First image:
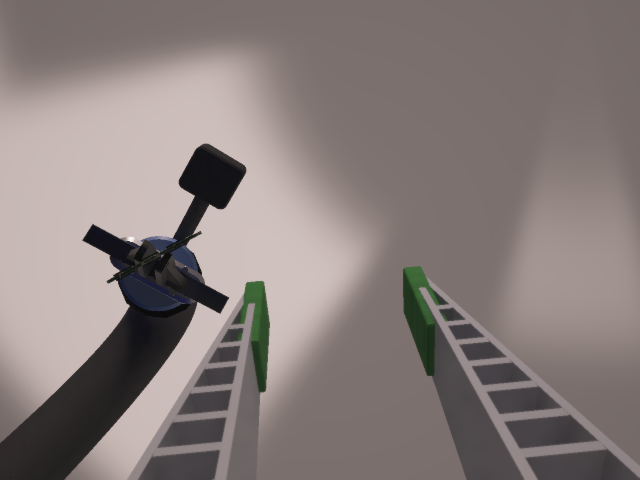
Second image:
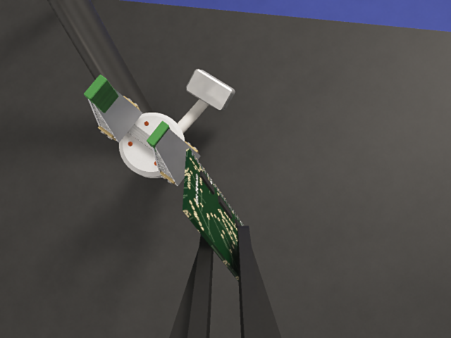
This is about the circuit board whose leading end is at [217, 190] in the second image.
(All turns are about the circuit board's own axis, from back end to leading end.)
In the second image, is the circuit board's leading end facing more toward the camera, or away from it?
away

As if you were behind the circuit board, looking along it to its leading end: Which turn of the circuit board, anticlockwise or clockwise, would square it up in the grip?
clockwise
